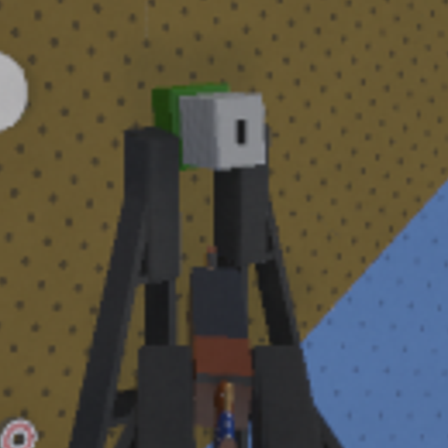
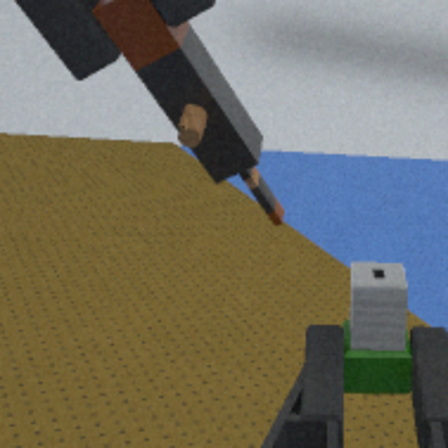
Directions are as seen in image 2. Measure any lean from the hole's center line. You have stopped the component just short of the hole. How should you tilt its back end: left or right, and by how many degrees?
Right, 28°

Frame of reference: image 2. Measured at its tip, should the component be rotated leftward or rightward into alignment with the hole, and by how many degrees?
Leftward, 28°

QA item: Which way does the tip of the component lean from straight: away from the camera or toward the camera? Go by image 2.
The tip leans 17° away from the camera.

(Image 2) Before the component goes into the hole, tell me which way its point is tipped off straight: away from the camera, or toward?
Away

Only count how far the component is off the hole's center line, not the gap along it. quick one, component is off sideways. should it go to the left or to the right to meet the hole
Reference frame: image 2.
to the right

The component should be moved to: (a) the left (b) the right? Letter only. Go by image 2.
b

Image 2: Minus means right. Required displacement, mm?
-19 mm

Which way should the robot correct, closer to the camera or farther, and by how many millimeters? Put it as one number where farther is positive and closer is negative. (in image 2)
+19 mm

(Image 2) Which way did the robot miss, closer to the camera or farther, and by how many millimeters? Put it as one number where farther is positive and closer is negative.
-19 mm

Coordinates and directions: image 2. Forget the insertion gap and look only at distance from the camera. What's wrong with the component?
Too close to the camera.
